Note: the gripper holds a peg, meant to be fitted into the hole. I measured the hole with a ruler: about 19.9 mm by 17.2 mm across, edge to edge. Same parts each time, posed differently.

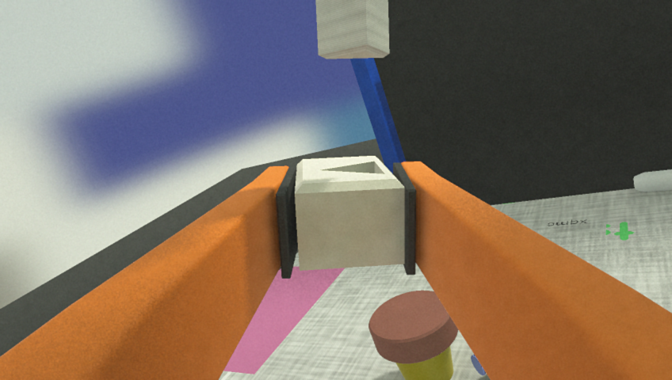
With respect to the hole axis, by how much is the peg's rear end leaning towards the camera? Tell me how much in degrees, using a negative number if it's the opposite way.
-5

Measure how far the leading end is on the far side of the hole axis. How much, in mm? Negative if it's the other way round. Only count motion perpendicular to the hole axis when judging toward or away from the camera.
-5.0

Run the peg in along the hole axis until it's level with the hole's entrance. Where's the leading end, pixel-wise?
(361,171)

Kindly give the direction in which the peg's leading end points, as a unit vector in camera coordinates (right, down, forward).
[0.04, 0.99, 0.15]

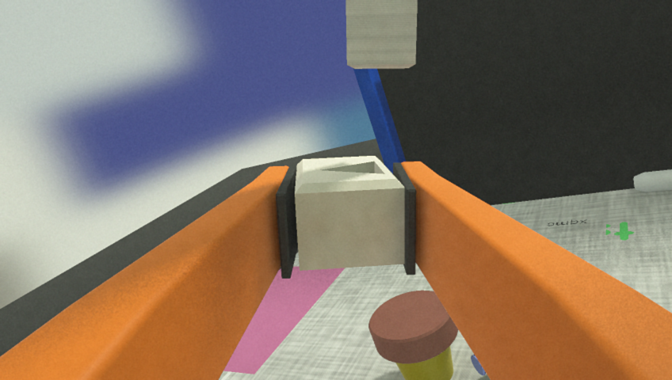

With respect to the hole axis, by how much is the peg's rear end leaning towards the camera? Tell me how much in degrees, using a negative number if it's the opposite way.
6

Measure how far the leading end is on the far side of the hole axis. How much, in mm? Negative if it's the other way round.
13.2

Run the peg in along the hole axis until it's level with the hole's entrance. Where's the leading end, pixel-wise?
(384,159)

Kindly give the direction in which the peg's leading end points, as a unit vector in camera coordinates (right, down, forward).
[0.03, 0.94, 0.33]

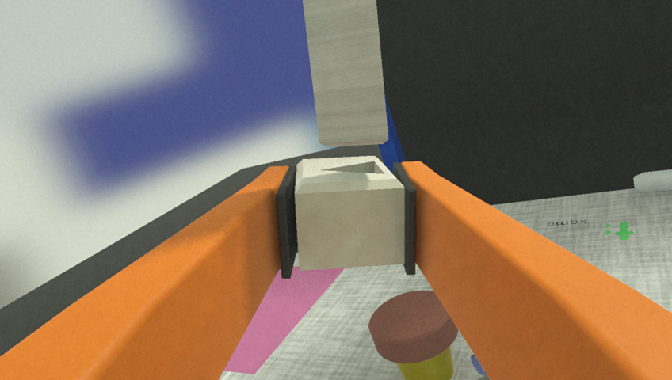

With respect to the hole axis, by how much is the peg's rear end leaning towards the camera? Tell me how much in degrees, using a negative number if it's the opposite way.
-2

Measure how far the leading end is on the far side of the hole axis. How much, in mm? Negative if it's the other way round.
-5.9

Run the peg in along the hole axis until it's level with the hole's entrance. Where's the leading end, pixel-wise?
(362,172)

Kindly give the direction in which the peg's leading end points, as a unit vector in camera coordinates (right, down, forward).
[0.11, 0.97, 0.20]

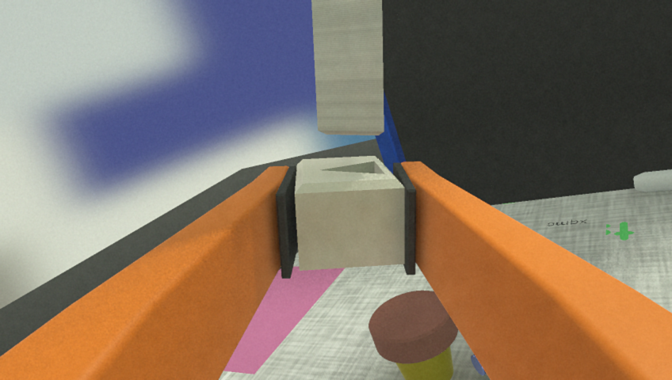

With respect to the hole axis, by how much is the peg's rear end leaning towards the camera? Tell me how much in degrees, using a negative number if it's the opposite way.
0

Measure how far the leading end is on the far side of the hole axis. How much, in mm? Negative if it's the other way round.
0.0

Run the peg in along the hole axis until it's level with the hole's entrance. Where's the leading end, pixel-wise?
(359,168)

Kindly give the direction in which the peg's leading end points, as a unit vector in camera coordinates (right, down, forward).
[0.04, 0.97, 0.23]

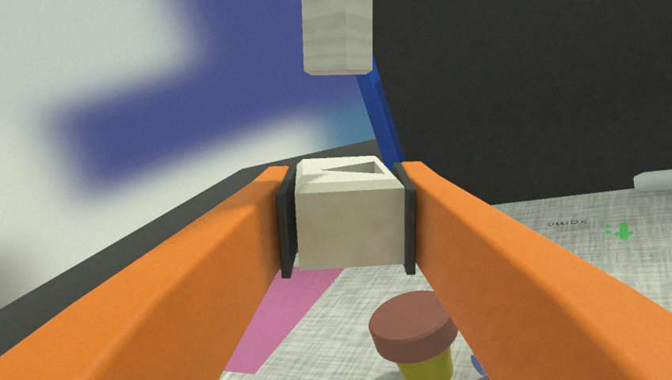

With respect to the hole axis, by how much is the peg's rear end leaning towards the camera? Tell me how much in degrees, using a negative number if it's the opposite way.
0

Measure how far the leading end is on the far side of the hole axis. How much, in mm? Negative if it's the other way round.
-0.3

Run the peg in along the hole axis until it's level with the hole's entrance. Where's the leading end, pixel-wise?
(344,168)

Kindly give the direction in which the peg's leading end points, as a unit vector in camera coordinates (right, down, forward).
[0.02, 0.97, 0.23]

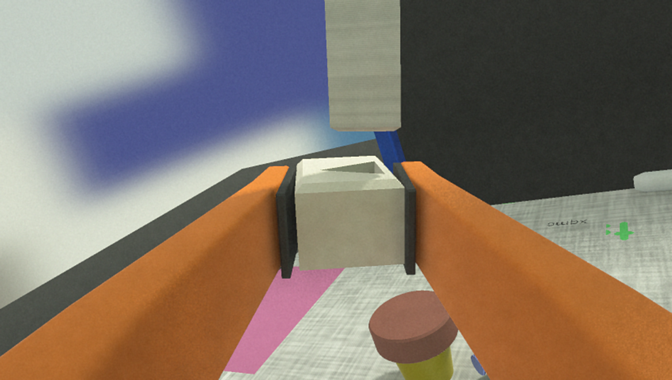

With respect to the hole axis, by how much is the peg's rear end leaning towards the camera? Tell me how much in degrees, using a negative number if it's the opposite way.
0

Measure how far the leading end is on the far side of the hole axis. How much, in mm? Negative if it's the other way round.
0.9

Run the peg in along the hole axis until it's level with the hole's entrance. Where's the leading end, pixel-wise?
(370,167)

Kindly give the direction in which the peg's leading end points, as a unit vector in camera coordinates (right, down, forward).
[0.04, 0.97, 0.23]

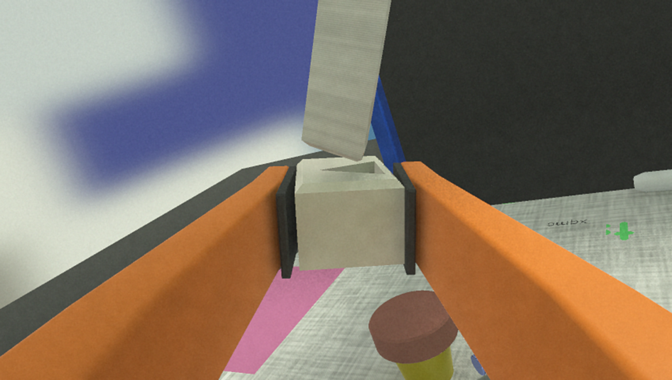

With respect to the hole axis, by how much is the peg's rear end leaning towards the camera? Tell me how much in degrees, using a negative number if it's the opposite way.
5

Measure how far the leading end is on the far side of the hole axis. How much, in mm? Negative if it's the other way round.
-9.6

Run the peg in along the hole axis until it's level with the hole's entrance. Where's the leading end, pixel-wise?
(343,175)

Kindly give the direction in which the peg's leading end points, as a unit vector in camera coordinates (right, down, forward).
[-0.14, 0.94, 0.32]

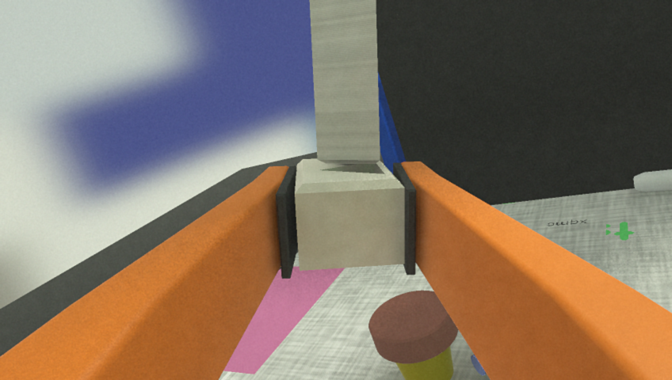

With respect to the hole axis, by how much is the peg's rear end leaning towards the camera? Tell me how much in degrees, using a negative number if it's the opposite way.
-4

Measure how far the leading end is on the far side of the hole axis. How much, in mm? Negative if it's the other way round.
4.5

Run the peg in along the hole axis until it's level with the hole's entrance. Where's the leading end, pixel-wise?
(356,165)

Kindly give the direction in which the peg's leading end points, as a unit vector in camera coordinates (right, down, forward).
[0.04, 0.99, 0.17]
